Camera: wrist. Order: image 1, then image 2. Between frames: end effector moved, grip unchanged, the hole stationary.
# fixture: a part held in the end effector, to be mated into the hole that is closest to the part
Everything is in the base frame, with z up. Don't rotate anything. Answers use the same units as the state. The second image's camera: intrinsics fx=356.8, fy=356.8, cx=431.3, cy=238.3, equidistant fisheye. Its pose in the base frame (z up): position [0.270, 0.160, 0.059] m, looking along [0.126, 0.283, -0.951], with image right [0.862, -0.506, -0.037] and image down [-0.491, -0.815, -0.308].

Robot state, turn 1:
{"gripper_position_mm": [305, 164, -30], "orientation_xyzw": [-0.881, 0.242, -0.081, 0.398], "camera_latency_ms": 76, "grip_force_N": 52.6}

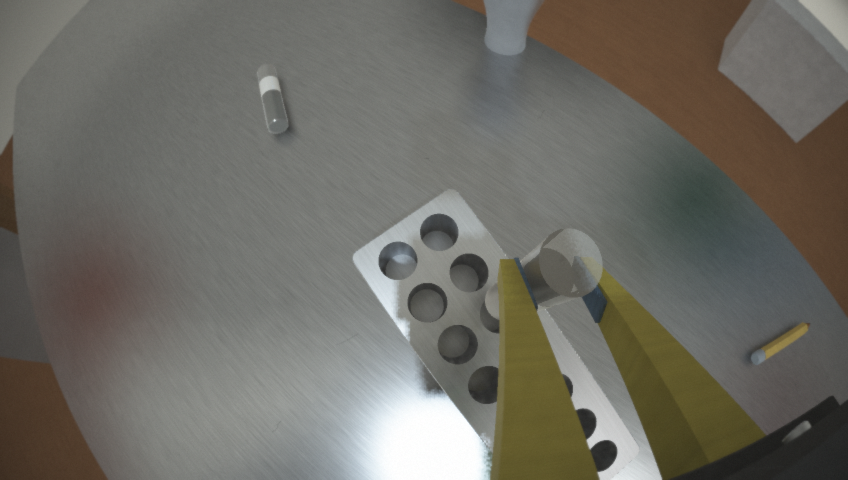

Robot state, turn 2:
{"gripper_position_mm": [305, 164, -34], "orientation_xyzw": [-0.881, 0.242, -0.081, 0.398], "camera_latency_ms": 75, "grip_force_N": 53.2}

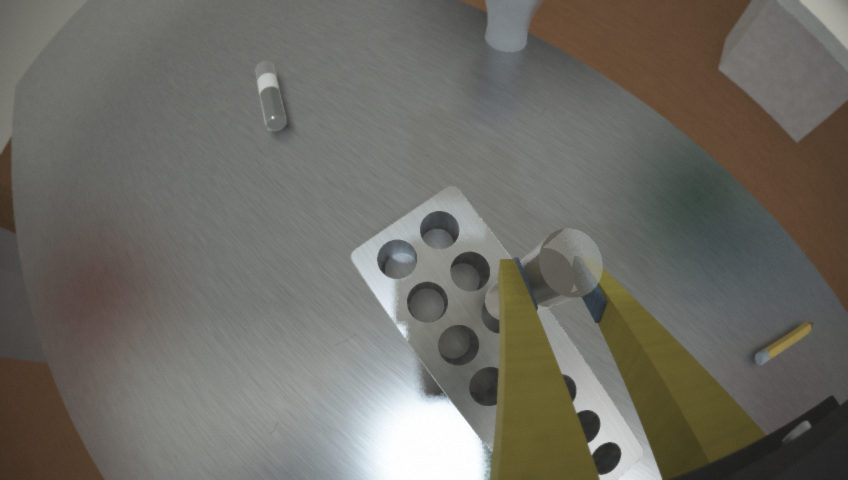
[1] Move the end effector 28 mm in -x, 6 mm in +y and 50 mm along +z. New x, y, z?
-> [277, 170, 16]

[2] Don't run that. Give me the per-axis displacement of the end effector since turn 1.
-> [0, 0, -4]
